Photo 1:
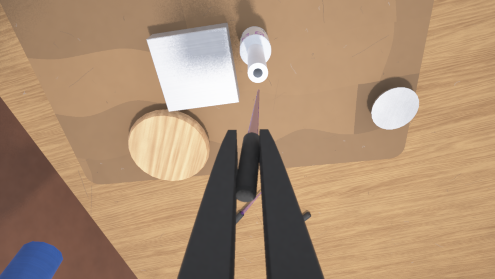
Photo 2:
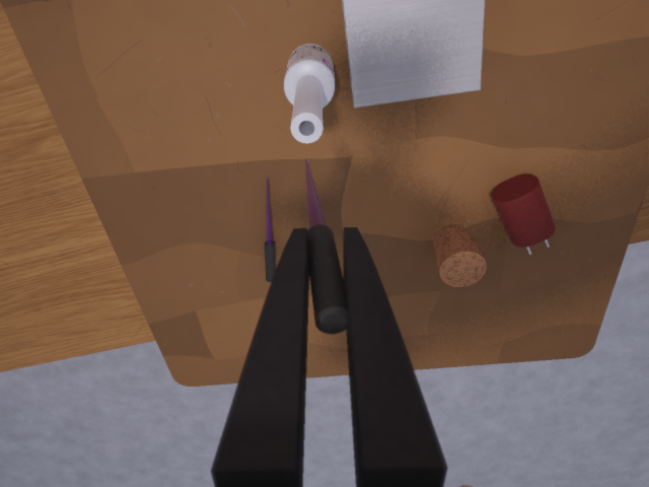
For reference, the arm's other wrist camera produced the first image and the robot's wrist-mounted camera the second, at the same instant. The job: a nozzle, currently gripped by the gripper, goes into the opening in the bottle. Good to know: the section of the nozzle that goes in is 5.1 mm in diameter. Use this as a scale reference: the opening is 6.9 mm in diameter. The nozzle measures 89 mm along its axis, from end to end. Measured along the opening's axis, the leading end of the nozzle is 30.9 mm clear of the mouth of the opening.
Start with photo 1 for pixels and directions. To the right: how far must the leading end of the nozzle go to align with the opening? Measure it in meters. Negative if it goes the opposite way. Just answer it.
0.0006
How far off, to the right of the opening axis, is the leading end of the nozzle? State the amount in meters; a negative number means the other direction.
-0.0006
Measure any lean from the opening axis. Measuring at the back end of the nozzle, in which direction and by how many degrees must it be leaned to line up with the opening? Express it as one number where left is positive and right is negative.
-5.5°
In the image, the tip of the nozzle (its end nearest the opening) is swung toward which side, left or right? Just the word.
right
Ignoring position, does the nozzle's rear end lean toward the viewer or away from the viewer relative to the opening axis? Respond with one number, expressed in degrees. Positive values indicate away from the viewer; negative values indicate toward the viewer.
1.7
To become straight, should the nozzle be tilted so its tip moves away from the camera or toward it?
It should be tilted so its tip moves away from the camera.
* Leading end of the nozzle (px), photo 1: (258, 90)
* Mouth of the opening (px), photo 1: (257, 73)
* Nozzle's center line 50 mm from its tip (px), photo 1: (252, 135)
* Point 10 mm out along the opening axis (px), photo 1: (258, 78)
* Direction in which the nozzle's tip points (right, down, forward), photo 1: [0.09, -0.55, 0.83]
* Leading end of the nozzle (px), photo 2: (306, 160)
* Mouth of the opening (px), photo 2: (306, 128)
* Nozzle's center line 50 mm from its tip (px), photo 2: (318, 230)
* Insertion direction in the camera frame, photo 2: [-0.01, -0.58, 0.81]
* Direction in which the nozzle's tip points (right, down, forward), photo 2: [-0.10, -0.55, 0.83]
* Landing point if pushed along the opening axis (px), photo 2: (308, 128)
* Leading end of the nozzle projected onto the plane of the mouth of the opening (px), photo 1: (256, 73)
